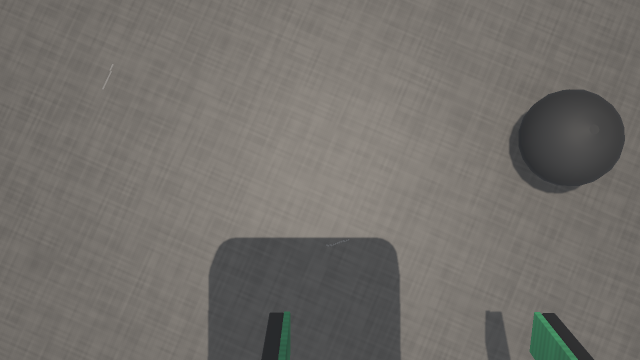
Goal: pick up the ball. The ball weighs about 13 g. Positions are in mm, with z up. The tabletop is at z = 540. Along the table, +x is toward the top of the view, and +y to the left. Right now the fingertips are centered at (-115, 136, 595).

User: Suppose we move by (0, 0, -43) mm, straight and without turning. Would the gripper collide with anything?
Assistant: No
